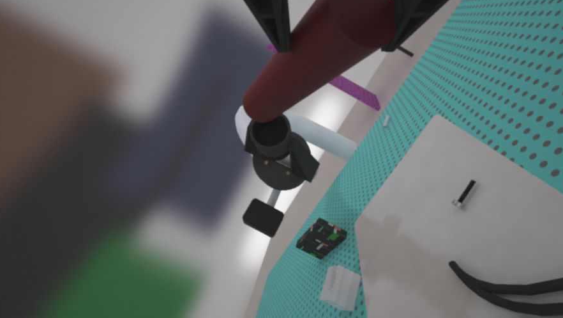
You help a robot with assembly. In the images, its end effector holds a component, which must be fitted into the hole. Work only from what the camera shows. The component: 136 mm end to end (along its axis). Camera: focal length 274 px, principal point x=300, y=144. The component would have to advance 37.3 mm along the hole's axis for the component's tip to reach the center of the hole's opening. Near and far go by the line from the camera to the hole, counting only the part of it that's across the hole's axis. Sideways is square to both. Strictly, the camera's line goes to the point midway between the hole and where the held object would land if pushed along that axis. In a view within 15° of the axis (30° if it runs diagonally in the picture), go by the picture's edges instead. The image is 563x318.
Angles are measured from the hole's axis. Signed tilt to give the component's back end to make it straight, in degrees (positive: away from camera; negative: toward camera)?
+16°

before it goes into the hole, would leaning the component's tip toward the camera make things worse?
no

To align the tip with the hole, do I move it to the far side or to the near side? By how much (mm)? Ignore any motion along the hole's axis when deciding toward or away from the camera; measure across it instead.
near side, 10 mm

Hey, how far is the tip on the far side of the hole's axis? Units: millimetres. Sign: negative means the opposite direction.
10

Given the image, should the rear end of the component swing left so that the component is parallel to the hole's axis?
yes

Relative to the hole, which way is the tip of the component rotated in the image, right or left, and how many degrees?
Left, 21 degrees

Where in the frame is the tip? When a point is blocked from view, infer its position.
x=261, y=103

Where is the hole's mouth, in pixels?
x=269, y=129

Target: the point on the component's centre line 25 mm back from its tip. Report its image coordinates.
x=271, y=94

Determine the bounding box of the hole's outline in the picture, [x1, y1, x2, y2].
[252, 112, 287, 146]

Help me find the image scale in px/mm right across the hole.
1.1

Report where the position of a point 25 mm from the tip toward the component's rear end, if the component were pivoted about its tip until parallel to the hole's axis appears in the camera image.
x=256, y=90

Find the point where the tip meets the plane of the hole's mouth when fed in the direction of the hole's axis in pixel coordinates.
x=267, y=119
